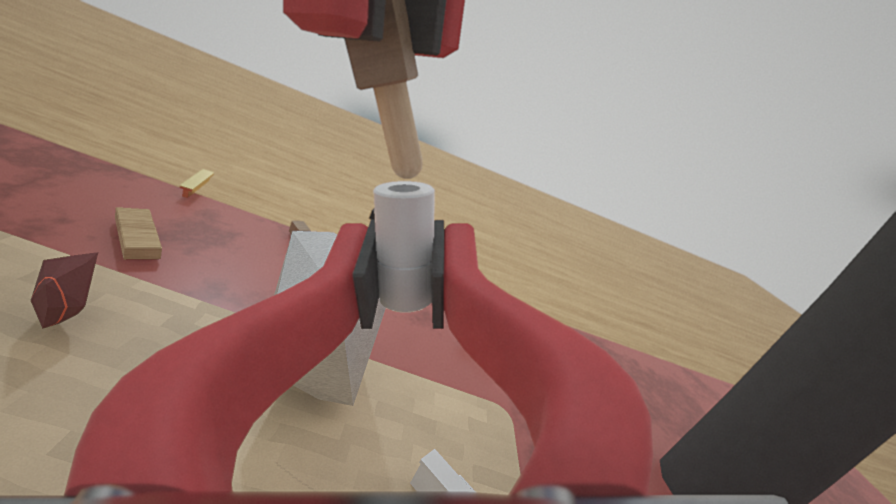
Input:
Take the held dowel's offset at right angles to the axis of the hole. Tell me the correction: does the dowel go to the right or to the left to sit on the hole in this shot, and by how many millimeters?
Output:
To the left, 1.3 millimeters

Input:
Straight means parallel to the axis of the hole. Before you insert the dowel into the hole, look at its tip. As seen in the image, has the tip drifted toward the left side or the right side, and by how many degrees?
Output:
The right side, 11 degrees
